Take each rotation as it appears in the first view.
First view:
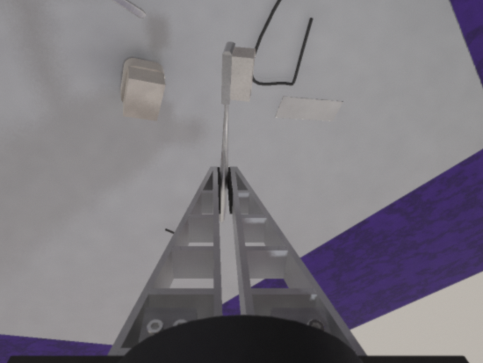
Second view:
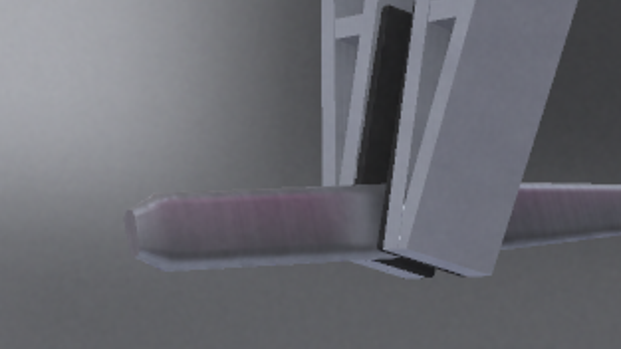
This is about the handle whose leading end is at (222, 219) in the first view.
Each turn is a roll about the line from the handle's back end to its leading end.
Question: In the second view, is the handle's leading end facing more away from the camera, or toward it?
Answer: toward

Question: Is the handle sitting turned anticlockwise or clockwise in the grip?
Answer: clockwise
